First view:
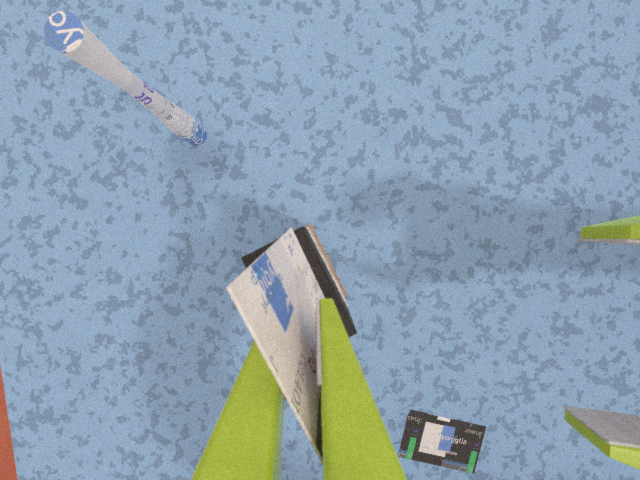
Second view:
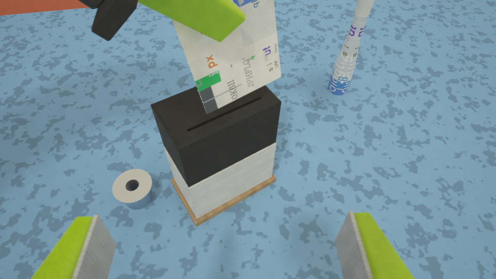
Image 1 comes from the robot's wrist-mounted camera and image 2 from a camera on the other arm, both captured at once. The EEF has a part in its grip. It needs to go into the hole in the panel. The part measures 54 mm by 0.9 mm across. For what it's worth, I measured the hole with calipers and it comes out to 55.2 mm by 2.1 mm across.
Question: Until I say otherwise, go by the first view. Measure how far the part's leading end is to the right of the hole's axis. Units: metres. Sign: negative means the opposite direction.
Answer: -0.0036
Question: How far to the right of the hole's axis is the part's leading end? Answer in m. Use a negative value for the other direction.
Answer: -0.0036
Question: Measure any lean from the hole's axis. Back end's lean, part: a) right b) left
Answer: b
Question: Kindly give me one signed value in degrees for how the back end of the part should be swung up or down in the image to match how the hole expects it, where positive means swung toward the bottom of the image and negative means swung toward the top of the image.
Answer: -10°
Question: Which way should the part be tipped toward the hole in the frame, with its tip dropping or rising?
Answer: dropping
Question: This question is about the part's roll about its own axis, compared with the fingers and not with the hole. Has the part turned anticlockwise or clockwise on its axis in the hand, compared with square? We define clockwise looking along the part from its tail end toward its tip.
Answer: Anticlockwise
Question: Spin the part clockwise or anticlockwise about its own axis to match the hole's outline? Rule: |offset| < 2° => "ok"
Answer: Anticlockwise
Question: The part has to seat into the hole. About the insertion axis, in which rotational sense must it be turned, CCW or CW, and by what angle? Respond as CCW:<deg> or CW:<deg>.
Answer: CCW:3
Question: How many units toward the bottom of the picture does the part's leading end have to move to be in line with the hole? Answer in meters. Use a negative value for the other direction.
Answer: +0.0127
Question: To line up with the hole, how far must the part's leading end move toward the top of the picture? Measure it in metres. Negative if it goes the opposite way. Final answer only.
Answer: -0.0127
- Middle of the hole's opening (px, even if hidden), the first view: (317, 287)
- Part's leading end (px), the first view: (311, 270)
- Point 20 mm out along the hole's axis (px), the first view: (317, 295)
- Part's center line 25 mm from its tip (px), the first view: (306, 286)
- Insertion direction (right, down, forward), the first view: [0.00, -0.03, 1.00]
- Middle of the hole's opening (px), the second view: (225, 113)
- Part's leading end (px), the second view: (244, 94)
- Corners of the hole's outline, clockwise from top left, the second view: (187, 129), (259, 96), (261, 98), (188, 131)
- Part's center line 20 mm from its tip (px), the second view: (239, 69)
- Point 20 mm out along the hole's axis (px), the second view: (224, 90)
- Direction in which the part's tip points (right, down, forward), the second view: [0.16, 0.63, 0.76]
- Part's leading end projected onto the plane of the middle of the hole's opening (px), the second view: (244, 108)
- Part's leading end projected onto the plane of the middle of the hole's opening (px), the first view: (311, 267)
